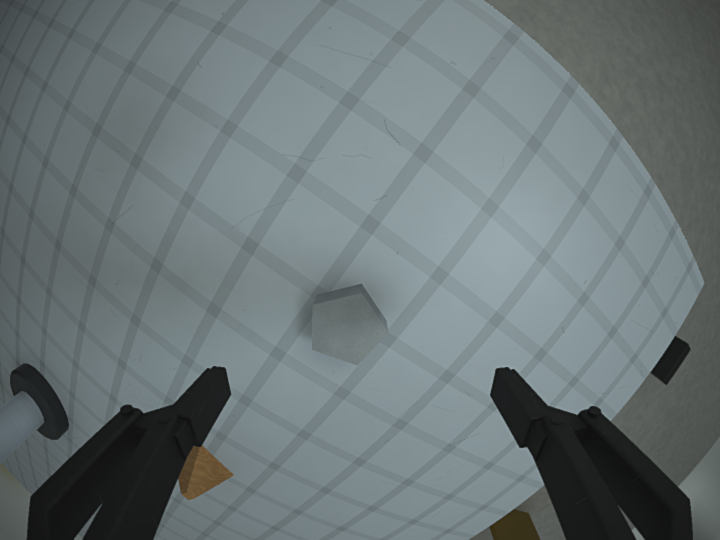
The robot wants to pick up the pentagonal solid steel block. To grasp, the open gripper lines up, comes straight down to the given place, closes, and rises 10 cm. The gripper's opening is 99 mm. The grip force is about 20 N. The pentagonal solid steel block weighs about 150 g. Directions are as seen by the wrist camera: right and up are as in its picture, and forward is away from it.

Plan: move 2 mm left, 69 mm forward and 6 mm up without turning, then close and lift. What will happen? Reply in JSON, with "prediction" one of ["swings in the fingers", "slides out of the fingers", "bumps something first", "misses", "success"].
{"prediction": "success"}

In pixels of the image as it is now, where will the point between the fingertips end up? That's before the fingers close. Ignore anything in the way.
[356, 334]

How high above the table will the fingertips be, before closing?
5 mm

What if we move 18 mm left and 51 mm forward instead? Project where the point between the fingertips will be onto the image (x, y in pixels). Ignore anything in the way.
[325, 352]

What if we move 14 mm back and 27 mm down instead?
[360, 473]

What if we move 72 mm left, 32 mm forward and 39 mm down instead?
[219, 427]

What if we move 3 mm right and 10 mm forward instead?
[369, 378]

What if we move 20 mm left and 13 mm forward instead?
[311, 375]

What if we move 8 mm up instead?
[360, 366]

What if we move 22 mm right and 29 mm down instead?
[417, 453]
